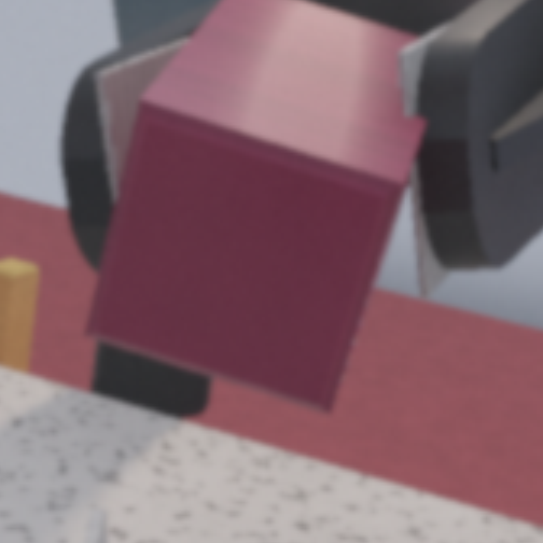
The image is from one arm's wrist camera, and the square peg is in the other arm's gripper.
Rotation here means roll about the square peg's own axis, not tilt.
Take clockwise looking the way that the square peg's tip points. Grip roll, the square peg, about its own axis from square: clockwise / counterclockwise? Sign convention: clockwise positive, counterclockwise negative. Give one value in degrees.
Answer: -24

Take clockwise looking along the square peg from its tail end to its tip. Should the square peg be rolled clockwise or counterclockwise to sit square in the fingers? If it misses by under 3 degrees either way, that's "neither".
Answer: Clockwise

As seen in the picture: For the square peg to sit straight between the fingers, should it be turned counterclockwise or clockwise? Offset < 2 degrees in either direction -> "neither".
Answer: Counterclockwise

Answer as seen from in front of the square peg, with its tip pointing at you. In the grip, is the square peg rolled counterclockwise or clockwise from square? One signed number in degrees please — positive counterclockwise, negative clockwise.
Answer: -24
